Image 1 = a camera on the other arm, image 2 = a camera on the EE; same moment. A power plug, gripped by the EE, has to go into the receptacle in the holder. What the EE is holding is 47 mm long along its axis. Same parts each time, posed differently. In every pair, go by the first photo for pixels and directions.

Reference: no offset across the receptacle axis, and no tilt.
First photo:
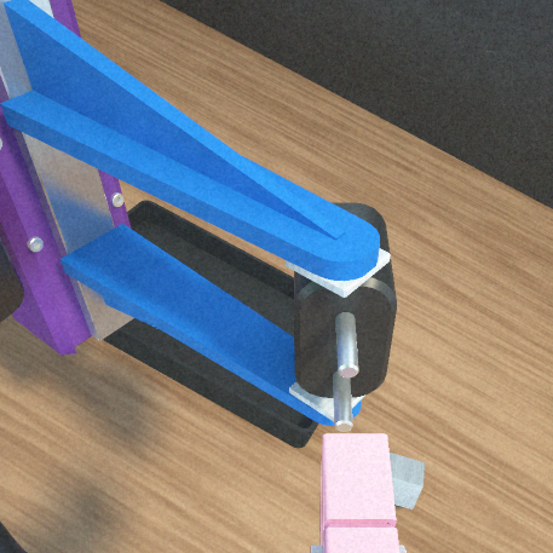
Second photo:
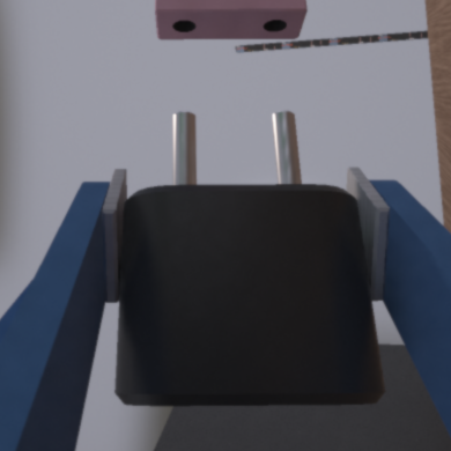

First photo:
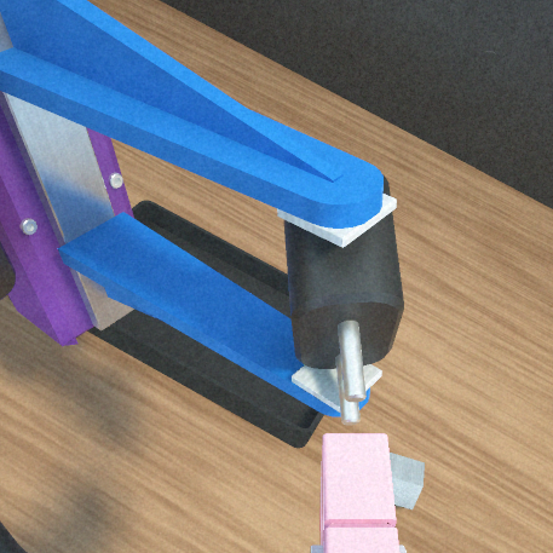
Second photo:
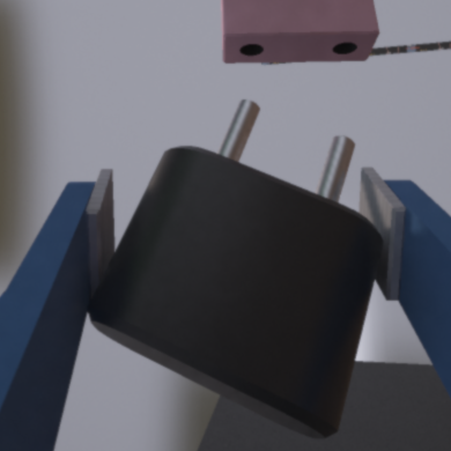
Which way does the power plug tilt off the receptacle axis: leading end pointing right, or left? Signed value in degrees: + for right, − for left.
2
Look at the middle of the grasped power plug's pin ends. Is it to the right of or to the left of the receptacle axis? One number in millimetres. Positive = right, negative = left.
1.4
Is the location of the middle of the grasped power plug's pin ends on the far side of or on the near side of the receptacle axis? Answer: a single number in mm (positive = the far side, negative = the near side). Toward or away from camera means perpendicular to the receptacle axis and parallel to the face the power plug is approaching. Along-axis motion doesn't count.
-1.4
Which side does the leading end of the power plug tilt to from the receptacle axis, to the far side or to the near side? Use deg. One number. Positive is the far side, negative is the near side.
24
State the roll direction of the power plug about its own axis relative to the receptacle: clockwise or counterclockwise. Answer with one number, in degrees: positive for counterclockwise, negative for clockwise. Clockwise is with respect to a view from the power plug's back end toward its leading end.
-2
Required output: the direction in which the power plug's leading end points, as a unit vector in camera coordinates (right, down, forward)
[0.07, 0.96, -0.26]
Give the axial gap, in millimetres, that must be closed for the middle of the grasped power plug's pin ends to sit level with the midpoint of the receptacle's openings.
15.5 mm
